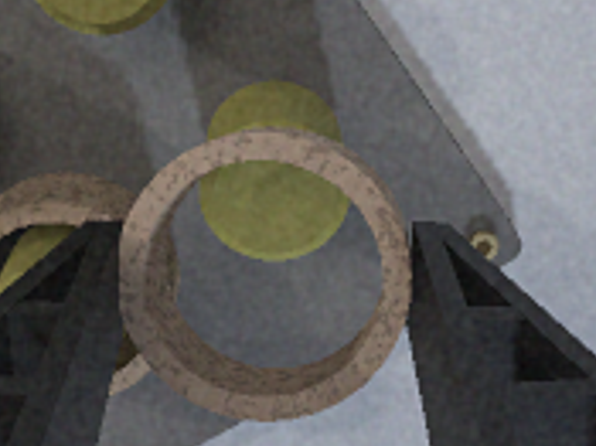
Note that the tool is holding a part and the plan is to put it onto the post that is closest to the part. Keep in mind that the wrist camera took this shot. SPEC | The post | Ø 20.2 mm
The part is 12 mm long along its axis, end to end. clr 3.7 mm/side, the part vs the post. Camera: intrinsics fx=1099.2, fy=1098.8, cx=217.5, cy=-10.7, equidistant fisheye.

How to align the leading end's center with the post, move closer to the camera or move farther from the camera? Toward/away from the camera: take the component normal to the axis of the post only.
Closer

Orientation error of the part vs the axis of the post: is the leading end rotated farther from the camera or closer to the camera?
Farther

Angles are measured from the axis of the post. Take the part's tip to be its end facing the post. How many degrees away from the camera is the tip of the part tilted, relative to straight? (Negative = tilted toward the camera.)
16°

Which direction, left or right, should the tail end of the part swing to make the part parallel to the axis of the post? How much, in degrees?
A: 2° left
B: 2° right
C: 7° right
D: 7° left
C

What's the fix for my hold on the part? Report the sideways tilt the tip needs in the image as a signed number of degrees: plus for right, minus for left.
-7°
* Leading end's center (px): (274, 261)
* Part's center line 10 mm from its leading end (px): (263, 276)
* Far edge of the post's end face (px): (274, 253)
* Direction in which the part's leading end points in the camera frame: [0.17, 0.07, 0.98]
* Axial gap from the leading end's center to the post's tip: 9.9 mm
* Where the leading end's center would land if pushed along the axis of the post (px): (274, 229)
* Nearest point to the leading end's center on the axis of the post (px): (274, 228)
